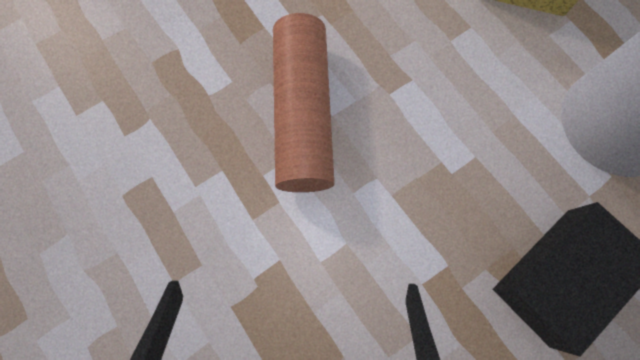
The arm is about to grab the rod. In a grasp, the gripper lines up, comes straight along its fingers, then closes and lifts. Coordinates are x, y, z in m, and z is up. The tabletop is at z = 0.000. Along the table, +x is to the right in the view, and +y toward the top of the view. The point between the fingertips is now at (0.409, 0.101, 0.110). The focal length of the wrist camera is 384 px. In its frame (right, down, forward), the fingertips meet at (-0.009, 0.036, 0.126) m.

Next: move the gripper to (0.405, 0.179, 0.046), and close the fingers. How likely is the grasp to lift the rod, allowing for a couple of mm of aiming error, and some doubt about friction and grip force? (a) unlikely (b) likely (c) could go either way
a

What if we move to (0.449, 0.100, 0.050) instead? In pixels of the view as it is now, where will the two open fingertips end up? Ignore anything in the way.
(309, 288) and (464, 290)

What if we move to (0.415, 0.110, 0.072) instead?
(227, 264) and (400, 267)
